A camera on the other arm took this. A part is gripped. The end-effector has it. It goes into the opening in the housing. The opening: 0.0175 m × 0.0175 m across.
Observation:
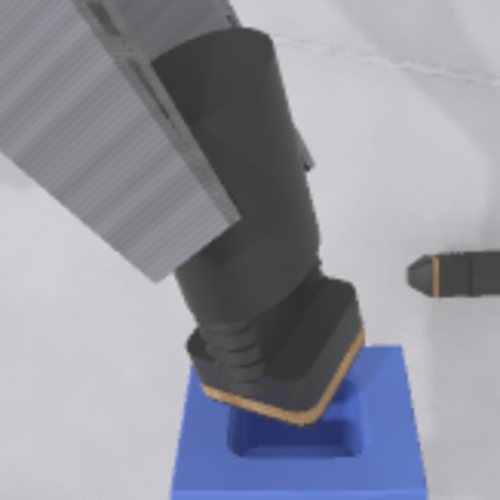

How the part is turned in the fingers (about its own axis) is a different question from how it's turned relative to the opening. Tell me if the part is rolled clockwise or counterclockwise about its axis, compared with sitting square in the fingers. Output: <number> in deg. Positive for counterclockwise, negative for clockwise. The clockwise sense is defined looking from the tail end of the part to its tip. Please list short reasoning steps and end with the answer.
Across its tip, its midline runs from [275, 396] to [322, 410]
Square in the fingers, that would run from [272, 404] to [324, 403]
So it's rolled about 20° clockwise
Final answer: -20
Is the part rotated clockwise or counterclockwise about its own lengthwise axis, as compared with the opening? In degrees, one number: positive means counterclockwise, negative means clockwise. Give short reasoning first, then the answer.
Across its tip, its midline runs from [275, 396] to [322, 410]
Matched to the opening, that would run from [272, 407] to [324, 399]
So it's rolled about 29° clockwise
Final answer: -29
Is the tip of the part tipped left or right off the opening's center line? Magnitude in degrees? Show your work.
Tip at [298, 403]
50 mm back along its center line: [198, 91]
If it were straight, that would be at [295, 41]
The difference has a component of 92.2 px left
At about 9.6 px/mm, that's 92.2 / 9.6 = 9.6 mm
Its tail end leans asin(9.6 / 50) = 11° that way, so its tip points right
Final answer: 11° right
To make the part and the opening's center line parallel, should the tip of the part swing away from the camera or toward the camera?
Toward
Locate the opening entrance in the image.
[298, 411]
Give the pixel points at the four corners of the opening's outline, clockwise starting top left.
[238, 374], [357, 373], [365, 452], [231, 453]
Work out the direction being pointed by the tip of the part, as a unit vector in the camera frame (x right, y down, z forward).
[0.21, 0.71, 0.67]
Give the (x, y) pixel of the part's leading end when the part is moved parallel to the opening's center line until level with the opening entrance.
[298, 411]
